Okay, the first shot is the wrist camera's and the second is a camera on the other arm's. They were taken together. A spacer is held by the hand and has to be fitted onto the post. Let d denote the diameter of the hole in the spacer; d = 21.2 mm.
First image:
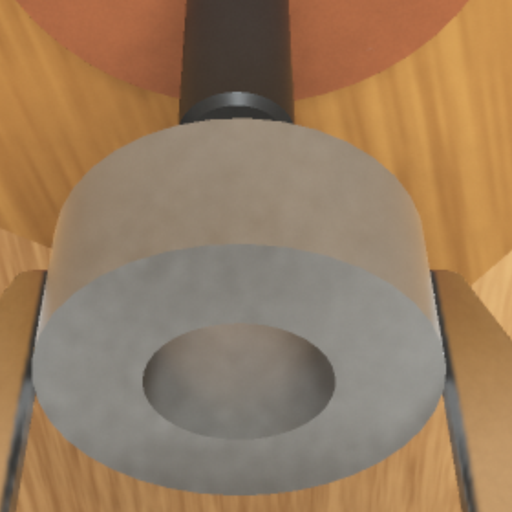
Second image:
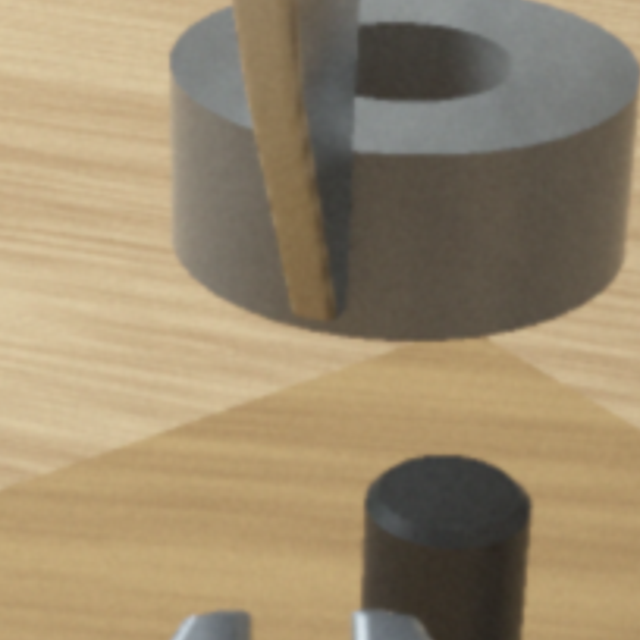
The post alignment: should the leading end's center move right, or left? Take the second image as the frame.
Right

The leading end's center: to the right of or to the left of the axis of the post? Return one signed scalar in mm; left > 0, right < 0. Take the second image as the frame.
6.6

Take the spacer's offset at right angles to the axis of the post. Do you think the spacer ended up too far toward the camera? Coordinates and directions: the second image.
No

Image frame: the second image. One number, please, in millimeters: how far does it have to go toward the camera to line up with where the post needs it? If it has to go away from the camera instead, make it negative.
+2.4 mm
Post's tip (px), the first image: (236, 143)
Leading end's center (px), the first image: (239, 256)
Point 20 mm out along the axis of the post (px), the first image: (235, 246)
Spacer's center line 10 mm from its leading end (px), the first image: (239, 321)
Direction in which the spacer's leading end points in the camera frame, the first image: [0.00, -0.64, 0.77]
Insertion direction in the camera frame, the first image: [0.00, -0.65, 0.76]
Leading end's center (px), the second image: (397, 236)
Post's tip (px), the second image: (449, 491)
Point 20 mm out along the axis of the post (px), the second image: (459, 321)
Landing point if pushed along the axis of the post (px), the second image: (386, 475)
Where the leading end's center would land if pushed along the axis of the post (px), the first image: (239, 107)

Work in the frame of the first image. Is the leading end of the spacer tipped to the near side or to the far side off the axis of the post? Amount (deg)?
0 degrees
